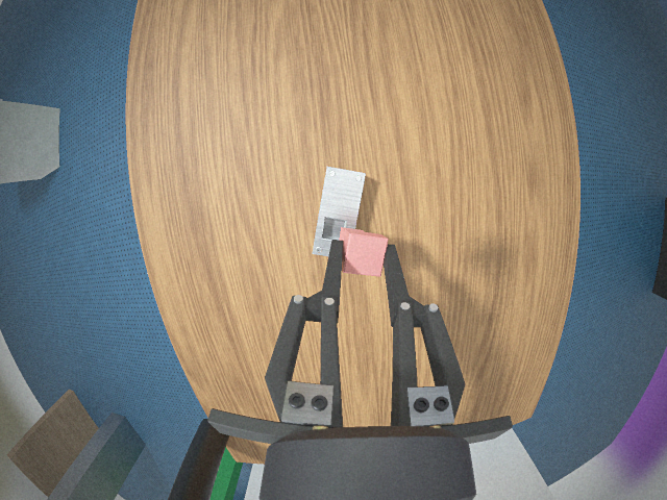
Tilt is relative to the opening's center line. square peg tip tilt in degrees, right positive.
-7
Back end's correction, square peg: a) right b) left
b
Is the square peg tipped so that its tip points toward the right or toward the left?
Its tip points toward the left.
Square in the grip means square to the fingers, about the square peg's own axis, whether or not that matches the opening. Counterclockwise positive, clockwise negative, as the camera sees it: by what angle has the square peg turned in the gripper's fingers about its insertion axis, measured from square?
-4°
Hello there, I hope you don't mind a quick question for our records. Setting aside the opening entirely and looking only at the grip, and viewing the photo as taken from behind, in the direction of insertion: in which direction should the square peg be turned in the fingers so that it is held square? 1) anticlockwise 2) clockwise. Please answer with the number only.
1
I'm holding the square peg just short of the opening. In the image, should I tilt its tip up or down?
Up
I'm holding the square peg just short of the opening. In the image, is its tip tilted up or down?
Down
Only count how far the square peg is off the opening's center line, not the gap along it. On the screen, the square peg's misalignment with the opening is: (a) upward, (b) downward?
(b) downward
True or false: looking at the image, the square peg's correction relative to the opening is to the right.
False
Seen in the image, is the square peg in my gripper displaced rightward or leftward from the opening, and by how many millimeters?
Rightward, 14 mm
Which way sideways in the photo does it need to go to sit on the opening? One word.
left
